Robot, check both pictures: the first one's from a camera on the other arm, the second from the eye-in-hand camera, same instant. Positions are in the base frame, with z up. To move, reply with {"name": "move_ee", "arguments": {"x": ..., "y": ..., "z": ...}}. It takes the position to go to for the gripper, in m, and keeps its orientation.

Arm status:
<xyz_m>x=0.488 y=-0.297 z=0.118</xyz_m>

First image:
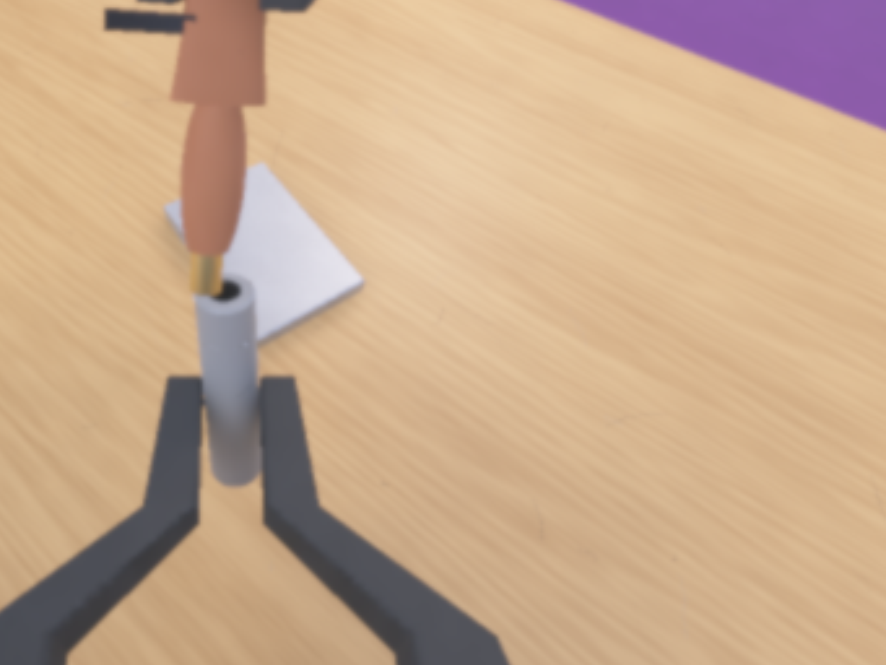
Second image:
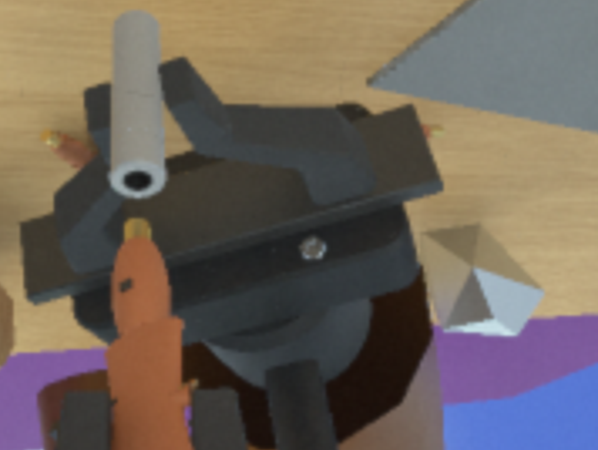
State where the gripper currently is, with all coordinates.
x=0.488 y=-0.297 z=0.118
